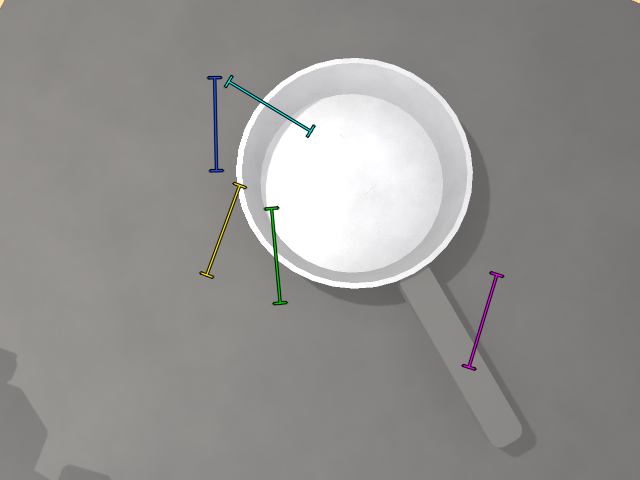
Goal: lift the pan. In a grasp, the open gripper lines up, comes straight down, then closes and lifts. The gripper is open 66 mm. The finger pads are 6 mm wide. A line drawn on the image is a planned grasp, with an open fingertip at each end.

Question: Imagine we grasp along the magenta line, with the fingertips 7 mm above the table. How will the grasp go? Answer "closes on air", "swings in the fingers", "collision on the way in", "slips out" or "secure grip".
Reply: collision on the way in
